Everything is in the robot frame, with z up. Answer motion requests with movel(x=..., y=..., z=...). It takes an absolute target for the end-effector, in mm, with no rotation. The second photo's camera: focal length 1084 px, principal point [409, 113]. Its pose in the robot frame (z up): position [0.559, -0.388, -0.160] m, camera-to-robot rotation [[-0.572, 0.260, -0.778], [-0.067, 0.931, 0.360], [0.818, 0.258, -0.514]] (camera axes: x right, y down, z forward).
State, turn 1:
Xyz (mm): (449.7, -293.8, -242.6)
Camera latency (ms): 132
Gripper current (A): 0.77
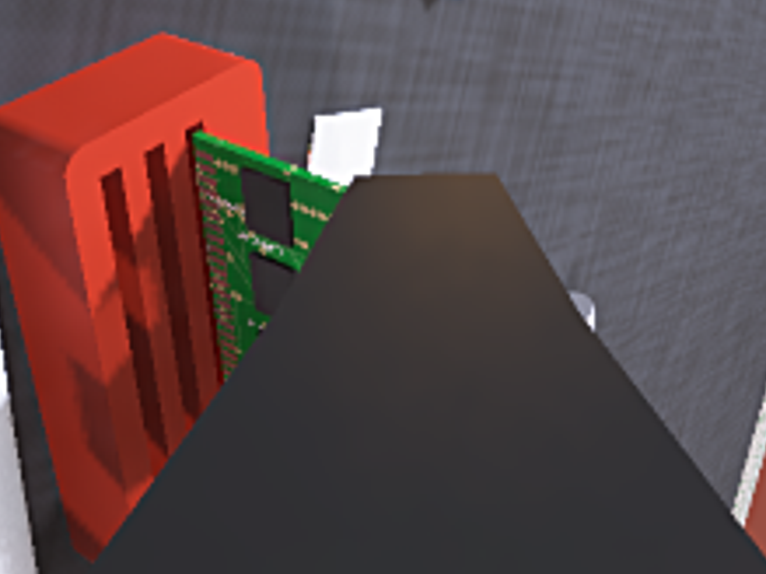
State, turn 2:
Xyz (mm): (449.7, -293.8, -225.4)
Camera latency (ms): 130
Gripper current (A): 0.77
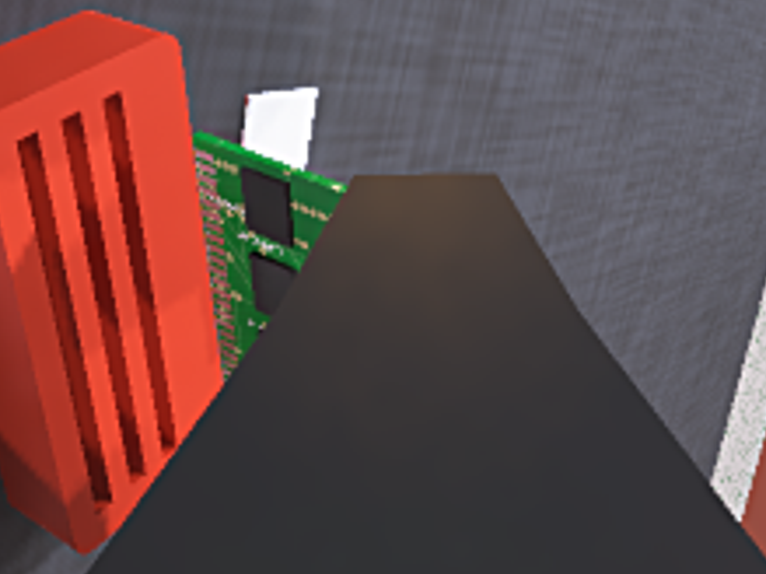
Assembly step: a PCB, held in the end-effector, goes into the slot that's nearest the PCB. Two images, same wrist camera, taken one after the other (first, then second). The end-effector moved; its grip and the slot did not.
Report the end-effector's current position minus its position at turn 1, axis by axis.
(0.0, 0.0, 17.2)
